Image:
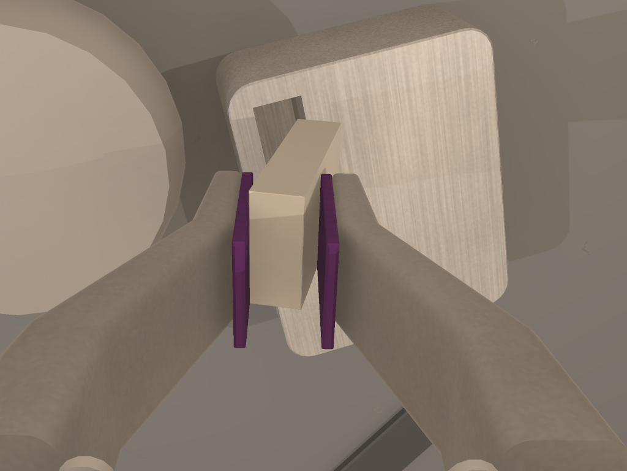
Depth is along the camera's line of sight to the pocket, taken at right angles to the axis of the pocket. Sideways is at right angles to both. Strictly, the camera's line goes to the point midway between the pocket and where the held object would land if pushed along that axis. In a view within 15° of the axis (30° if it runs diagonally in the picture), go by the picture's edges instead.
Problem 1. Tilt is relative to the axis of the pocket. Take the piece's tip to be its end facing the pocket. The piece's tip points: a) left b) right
b
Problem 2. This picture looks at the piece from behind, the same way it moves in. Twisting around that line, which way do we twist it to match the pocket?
Counterclockwise.
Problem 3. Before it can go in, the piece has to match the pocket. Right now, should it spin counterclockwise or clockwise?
counterclockwise
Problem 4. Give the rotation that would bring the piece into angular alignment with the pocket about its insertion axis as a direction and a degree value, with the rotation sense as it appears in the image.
anticlockwise 13 deg
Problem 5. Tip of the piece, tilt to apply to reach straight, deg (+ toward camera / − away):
13°
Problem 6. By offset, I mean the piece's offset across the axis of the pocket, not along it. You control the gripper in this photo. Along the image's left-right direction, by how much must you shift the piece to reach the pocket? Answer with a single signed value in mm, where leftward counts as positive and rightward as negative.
+4 mm
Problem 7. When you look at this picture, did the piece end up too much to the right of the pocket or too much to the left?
right
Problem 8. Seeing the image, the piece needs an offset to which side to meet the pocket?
The left
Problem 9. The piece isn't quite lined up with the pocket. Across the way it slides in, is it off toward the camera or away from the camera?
away
